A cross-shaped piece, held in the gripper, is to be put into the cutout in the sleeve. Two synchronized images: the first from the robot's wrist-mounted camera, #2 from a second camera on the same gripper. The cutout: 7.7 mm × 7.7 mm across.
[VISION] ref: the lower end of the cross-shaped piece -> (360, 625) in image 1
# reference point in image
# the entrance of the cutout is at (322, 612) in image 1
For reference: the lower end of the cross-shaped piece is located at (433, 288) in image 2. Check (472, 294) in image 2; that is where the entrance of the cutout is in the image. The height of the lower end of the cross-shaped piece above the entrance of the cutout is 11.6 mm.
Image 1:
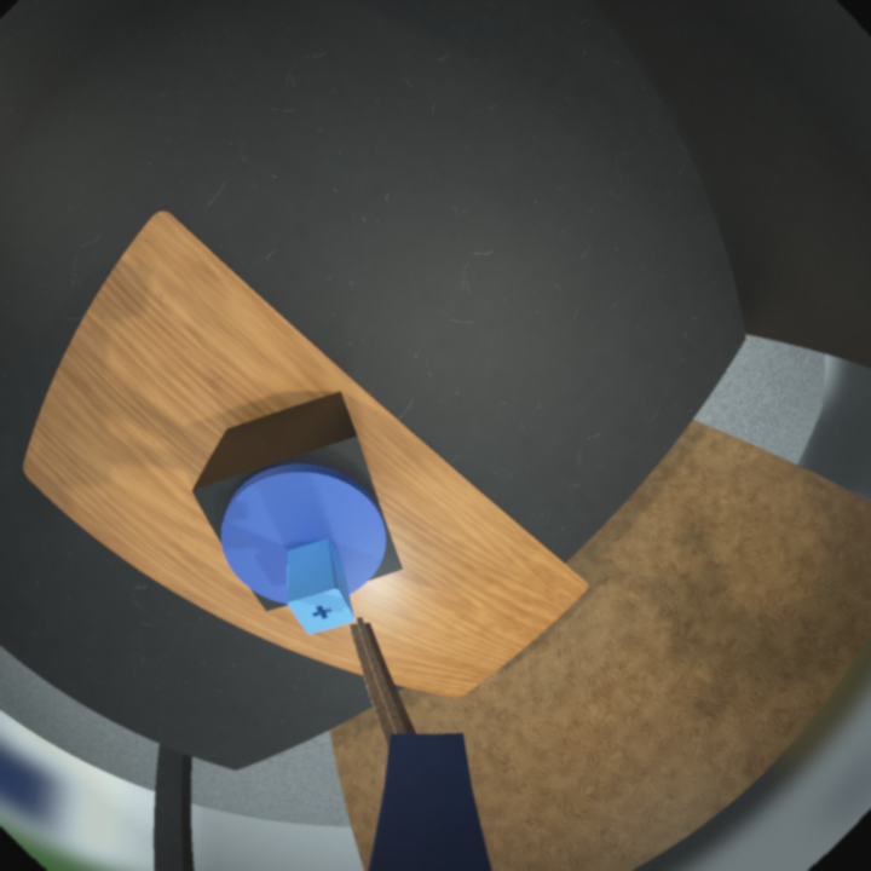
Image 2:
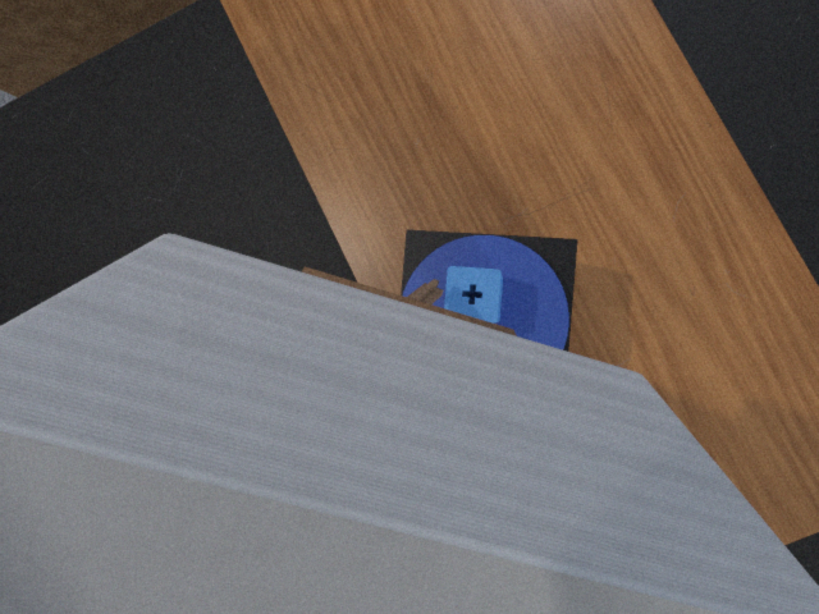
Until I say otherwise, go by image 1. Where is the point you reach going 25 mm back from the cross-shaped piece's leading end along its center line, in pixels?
(373, 666)
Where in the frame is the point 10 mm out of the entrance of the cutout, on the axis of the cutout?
(324, 631)
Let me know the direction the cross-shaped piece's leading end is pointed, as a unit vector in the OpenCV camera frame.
[-0.32, -0.02, 0.95]
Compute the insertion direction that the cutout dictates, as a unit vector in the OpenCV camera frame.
[-0.31, -0.31, 0.90]
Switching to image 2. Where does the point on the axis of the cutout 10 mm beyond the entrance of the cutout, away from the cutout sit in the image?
(470, 293)
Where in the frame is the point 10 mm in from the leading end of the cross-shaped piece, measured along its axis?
(426, 295)
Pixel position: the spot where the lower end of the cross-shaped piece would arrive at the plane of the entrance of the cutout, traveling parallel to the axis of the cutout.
(437, 290)
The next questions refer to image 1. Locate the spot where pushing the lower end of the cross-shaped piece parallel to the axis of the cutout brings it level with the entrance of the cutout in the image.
(355, 603)
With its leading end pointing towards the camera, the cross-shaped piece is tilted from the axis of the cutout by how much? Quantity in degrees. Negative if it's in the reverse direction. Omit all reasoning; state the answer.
-16.9
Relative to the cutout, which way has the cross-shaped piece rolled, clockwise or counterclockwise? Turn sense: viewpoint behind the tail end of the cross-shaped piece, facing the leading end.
Clockwise
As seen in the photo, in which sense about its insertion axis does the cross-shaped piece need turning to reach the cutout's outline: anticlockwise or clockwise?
anticlockwise
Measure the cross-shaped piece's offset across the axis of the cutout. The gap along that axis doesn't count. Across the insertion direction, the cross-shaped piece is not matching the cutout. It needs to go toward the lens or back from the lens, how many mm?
Back from the lens, 3 mm.
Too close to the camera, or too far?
Too close.
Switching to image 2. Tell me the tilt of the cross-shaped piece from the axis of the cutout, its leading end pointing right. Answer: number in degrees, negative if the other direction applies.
6.6
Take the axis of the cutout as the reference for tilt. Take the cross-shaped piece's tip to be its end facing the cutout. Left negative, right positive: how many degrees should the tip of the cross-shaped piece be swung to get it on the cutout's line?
-6.6°
